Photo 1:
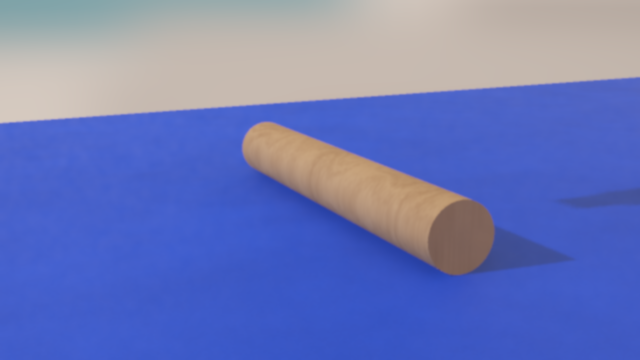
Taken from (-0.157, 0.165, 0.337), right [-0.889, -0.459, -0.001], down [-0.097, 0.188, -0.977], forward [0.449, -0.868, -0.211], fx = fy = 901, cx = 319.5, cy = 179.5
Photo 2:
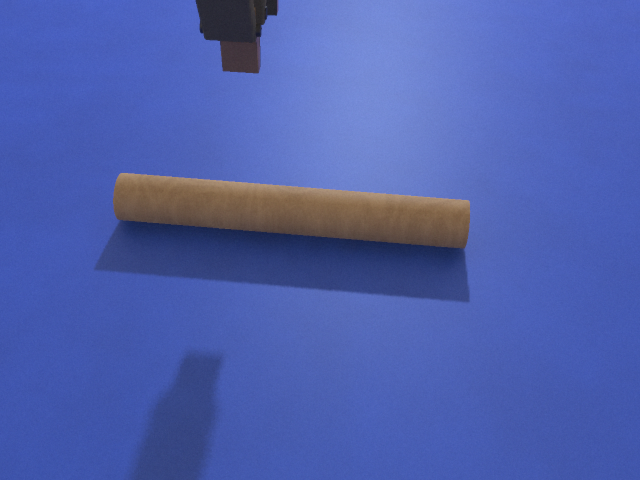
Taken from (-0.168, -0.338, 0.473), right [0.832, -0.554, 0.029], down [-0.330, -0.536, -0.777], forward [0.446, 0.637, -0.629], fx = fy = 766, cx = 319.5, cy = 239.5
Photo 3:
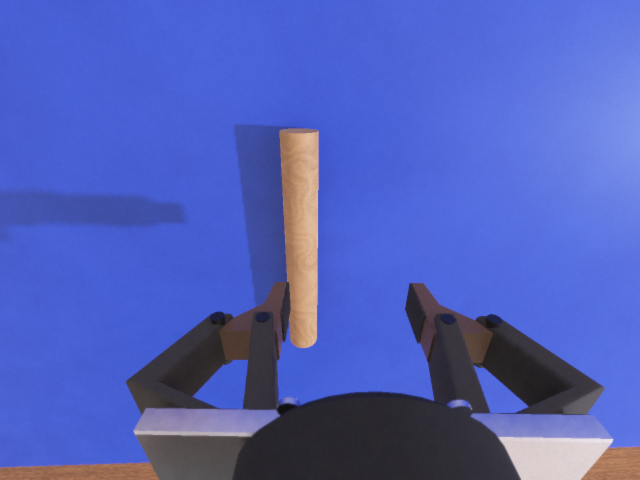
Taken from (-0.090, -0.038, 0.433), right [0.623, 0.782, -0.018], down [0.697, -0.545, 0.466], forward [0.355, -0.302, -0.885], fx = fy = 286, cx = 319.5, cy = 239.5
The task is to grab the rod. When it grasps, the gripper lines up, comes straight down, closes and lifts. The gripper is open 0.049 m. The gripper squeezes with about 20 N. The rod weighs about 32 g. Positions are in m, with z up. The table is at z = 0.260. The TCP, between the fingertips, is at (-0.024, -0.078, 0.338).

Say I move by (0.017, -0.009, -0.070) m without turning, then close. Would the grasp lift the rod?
No

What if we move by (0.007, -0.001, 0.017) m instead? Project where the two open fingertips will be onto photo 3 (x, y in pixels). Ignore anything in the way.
(294, 337) and (425, 339)

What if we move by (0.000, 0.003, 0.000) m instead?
(295, 292) and (413, 293)
